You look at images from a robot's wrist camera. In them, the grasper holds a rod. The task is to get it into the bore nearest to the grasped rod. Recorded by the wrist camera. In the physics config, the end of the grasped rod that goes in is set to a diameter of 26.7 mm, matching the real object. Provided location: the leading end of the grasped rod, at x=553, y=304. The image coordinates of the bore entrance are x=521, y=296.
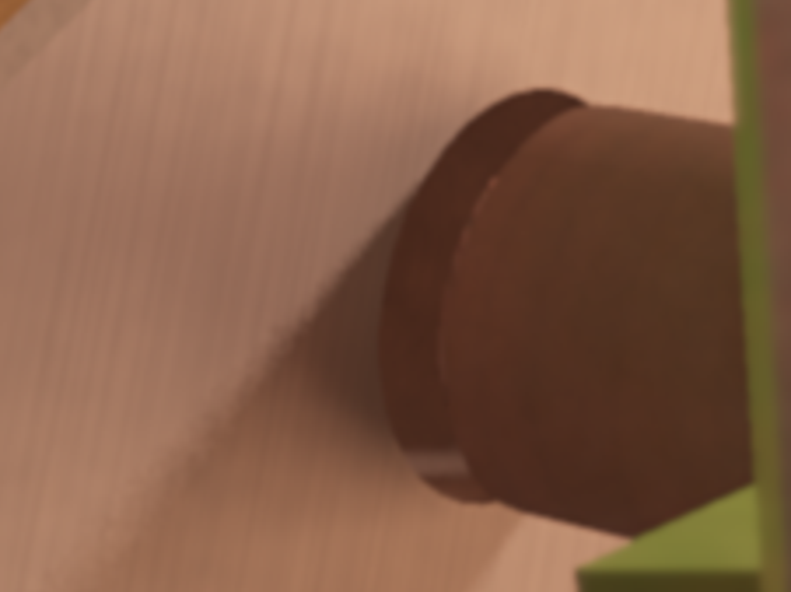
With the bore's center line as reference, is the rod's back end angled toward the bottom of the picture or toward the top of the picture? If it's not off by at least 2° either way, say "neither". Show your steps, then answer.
Tip at x=553, y=304
10 mm back along its center line: x=684, y=330
If it were straight, that would be at x=683, y=331
The difference has a component of 0.6 px toward the top of the picture
At about 16.0 px/mm, that's 0.6 / 16.0 = 0.0 mm
Its back end leans asin(0.0 / 10) = 0° that way
Answer: neither
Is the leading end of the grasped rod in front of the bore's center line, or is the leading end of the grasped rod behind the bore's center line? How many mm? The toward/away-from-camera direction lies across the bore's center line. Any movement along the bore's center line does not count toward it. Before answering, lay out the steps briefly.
Tip at x=553, y=304, bore at x=521, y=296
Gap along the axis ≈ 2.8 mm
Pushed straight in, it lands at x=518, y=297
Its miss has a component of 2.3 px toward the viewer
Scale that way ≈ 9.17 px/mm
Offset = 2.3 / 9.17 = 0.3 mm
Answer: in front, 0.3 mm
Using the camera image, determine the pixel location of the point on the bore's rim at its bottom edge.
x=473, y=505
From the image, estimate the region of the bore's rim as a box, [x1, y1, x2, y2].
[379, 87, 643, 504]
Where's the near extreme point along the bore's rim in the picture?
x=388, y=268
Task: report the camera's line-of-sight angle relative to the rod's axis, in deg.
55°
